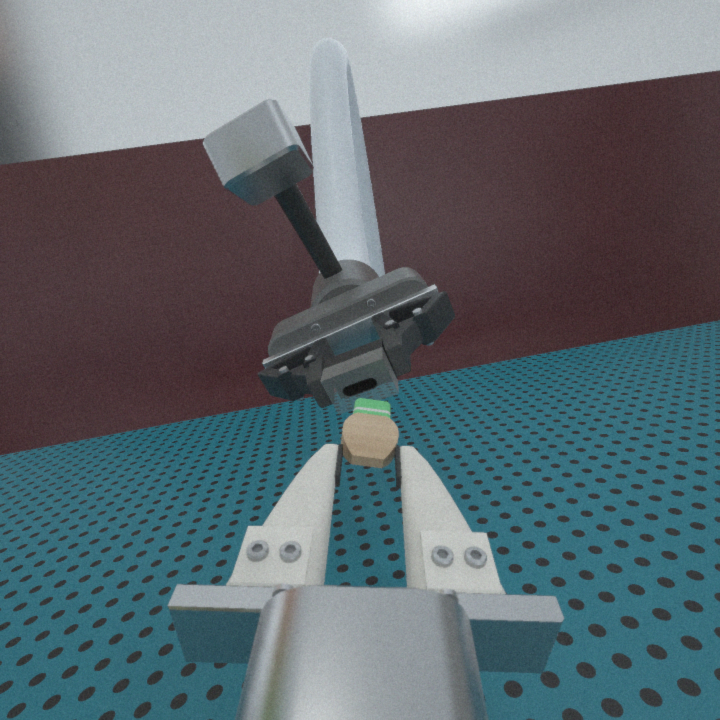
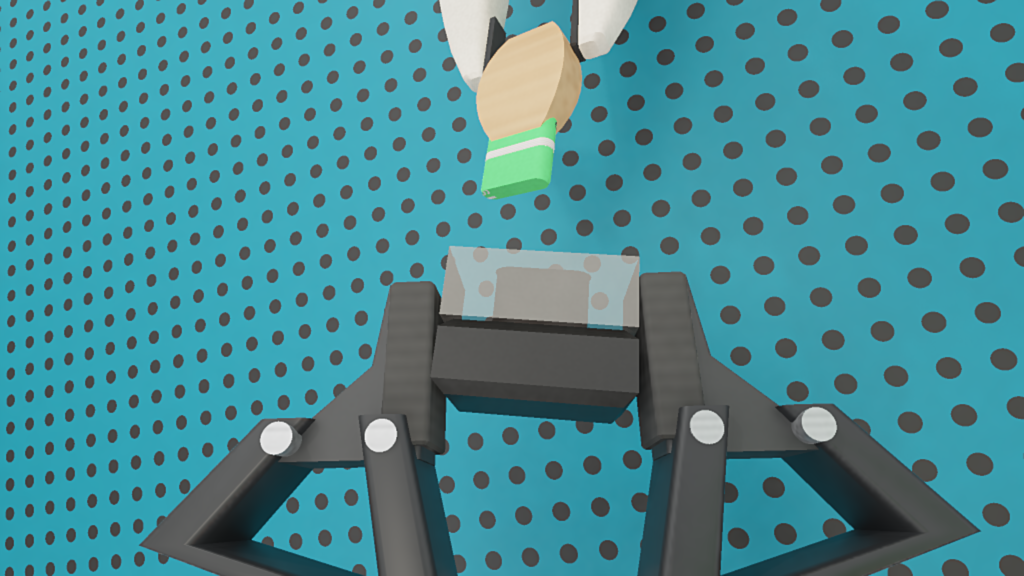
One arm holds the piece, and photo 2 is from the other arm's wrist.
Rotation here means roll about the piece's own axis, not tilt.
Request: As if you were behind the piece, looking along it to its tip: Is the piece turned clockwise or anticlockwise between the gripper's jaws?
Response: clockwise
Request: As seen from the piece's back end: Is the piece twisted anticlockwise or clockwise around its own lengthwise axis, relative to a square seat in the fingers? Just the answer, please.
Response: clockwise
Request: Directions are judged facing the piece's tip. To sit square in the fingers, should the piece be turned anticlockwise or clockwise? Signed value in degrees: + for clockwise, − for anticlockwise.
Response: 5.7
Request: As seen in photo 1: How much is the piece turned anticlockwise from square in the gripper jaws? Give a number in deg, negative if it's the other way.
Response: -5.7
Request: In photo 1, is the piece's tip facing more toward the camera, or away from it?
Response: away
